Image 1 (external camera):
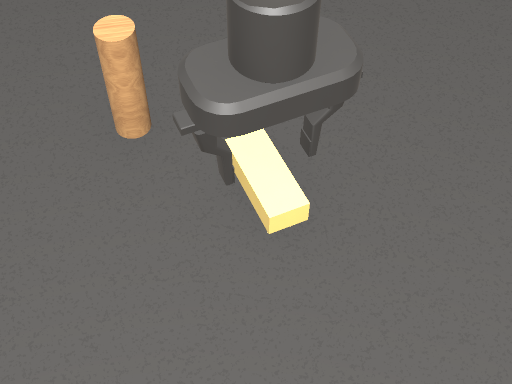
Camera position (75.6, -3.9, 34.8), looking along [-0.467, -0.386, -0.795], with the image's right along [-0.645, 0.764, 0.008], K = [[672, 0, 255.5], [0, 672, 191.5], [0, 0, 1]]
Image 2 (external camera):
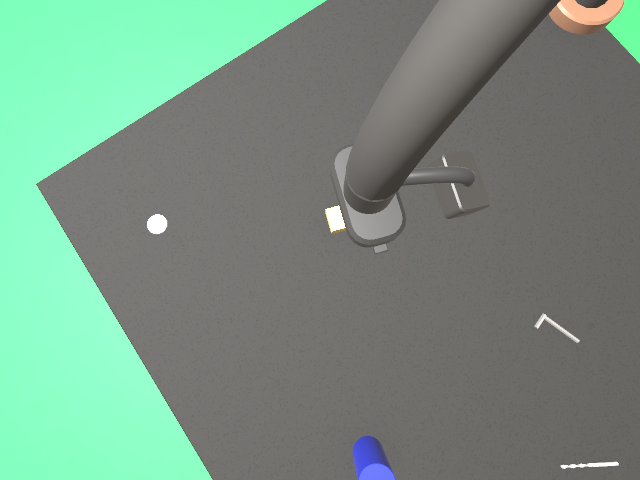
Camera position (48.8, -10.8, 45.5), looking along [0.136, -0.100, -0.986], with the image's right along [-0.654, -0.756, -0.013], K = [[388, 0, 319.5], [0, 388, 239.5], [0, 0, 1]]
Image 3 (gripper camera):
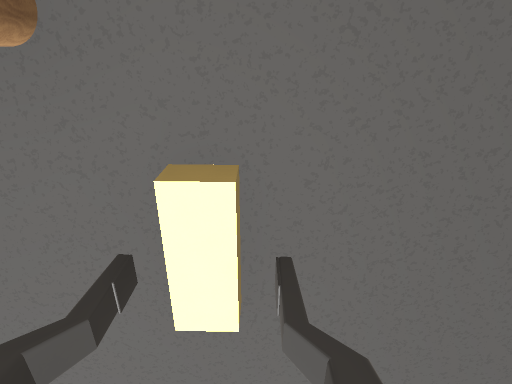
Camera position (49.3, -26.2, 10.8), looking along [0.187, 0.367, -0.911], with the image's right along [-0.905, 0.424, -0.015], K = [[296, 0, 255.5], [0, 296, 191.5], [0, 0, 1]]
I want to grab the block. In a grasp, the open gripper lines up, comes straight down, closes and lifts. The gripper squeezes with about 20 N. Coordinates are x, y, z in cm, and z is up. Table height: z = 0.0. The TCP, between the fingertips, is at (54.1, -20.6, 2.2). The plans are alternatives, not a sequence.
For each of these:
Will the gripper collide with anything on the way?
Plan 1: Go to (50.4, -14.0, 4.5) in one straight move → No
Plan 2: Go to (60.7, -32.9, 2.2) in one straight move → Yes
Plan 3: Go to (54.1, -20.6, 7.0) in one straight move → No
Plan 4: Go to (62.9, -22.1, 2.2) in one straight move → No
